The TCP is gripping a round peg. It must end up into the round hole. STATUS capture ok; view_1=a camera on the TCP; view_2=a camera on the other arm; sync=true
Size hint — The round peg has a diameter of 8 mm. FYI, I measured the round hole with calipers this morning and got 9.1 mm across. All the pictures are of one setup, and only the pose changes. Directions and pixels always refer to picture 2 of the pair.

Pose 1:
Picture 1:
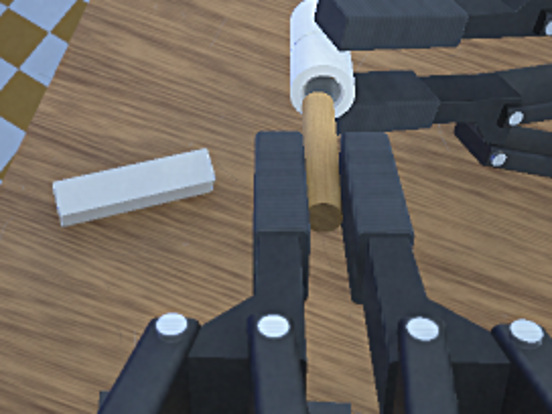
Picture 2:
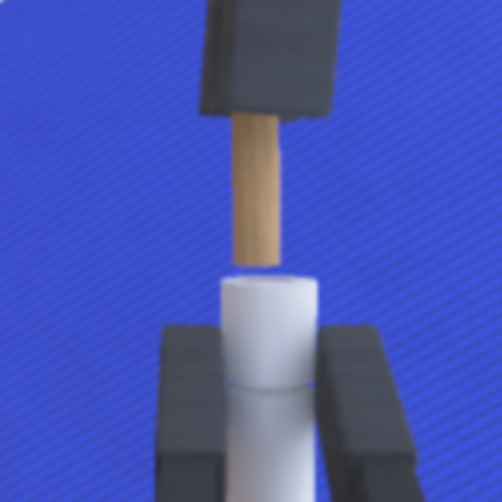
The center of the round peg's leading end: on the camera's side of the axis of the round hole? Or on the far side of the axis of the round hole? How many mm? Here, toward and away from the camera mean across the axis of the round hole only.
1 mm to the far side

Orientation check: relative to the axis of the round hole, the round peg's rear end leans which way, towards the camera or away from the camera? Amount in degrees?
0°
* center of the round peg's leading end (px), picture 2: x=256, y=264
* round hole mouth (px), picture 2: x=268, y=280
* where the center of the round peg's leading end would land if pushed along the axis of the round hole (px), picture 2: x=256, y=280

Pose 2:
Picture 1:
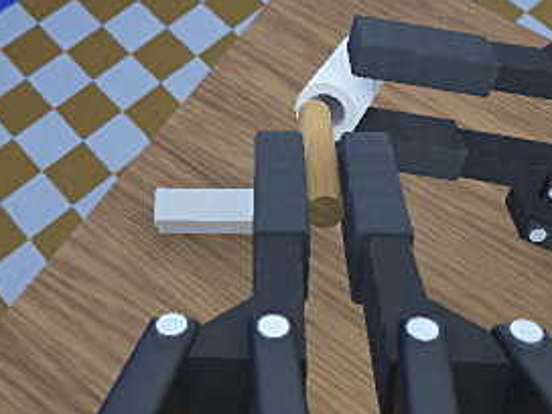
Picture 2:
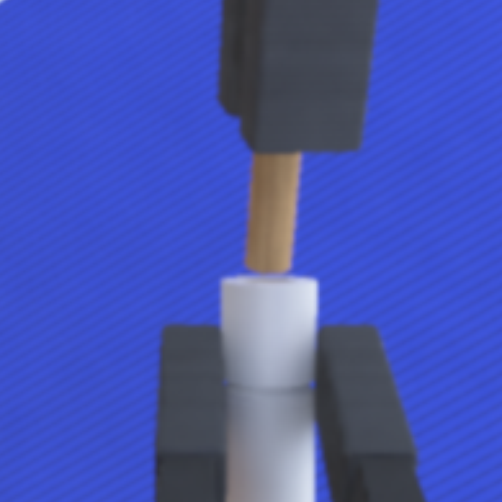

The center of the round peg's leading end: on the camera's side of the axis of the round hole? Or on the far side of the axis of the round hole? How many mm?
2 mm to the far side

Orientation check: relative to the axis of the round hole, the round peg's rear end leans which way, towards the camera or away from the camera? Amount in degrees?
21° towards
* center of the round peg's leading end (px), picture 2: x=267, y=264
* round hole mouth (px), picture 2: x=268, y=280
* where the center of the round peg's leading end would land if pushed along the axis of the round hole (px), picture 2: x=267, y=279

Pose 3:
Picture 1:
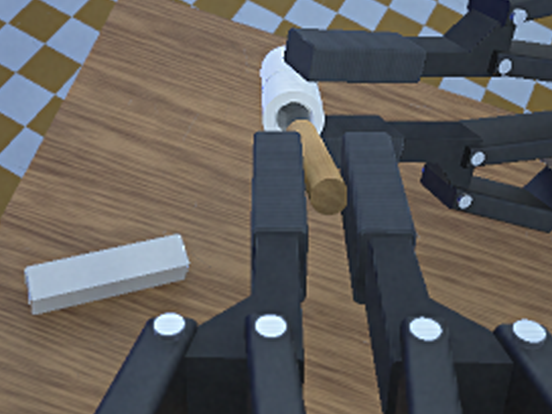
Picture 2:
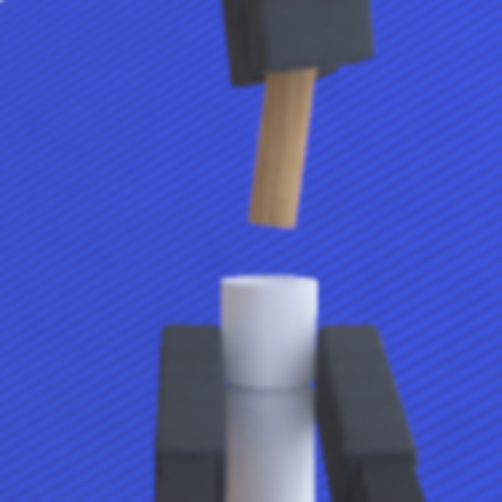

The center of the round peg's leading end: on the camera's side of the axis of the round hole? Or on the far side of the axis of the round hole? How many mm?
1 mm to the camera's side

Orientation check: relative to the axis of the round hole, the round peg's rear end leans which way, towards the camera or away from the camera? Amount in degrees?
3° towards
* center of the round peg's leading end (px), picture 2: x=271, y=224
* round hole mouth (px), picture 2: x=268, y=280
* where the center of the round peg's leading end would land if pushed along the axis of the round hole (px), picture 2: x=270, y=281

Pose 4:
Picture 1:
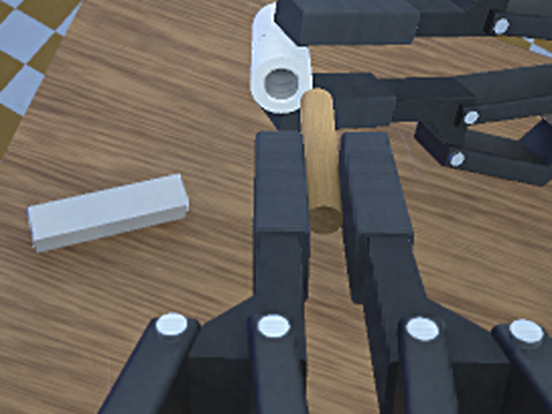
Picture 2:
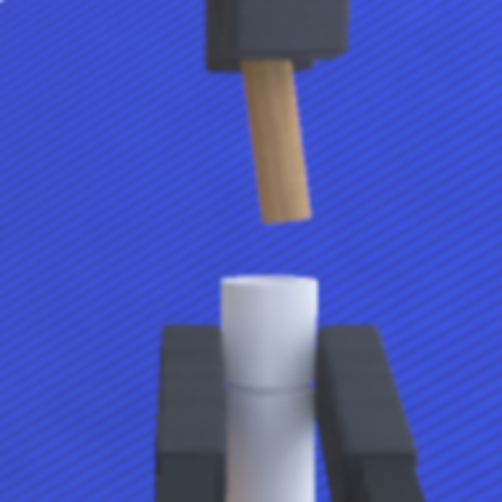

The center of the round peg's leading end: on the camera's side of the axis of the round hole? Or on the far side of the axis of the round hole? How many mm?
8 mm to the camera's side

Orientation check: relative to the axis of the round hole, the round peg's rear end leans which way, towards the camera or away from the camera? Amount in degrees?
1° towards
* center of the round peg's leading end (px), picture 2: x=286, y=220
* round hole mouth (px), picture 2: x=268, y=280
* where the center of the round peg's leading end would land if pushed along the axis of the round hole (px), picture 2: x=285, y=285
